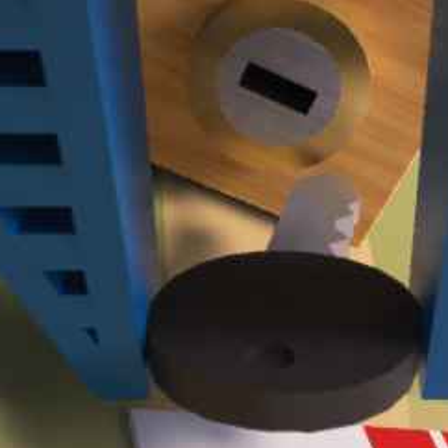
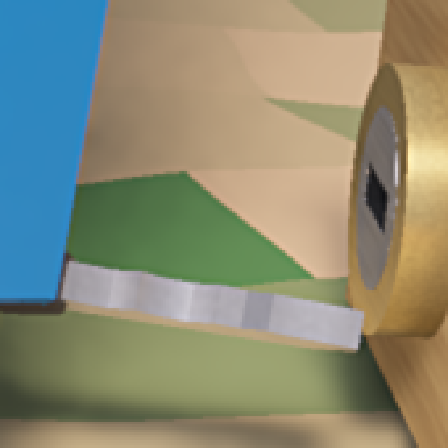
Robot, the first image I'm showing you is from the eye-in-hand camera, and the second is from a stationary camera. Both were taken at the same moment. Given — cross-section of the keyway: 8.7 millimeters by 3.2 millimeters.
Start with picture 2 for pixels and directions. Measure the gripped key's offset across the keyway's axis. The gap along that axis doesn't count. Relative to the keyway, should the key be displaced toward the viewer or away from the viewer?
Away from the viewer
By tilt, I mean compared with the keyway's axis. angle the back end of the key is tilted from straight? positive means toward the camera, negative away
-8°
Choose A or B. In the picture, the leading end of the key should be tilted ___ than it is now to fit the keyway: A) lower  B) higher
B
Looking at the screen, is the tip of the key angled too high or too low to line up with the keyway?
Too low
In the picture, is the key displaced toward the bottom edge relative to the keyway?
Yes
